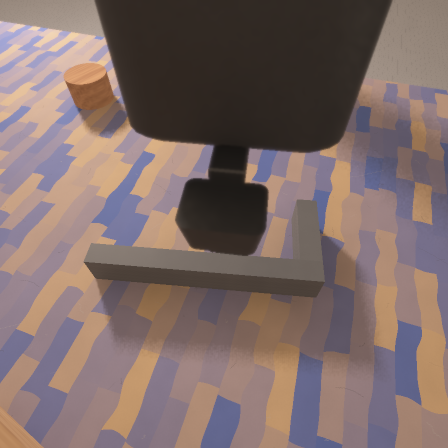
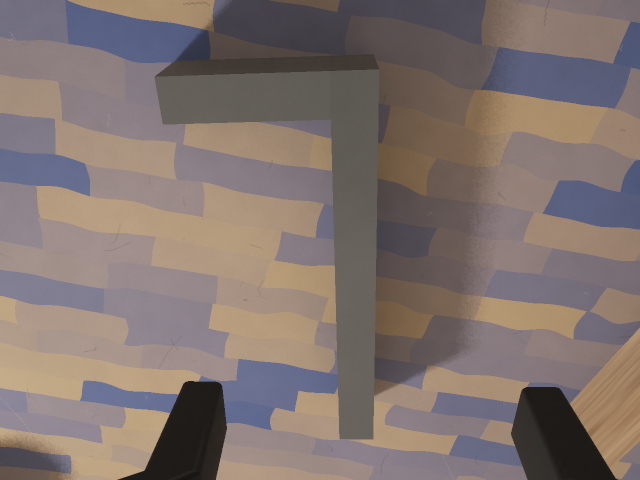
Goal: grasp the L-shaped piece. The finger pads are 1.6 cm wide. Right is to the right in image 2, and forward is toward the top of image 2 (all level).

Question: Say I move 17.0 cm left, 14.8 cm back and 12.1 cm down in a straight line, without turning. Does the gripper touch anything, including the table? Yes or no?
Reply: Yes
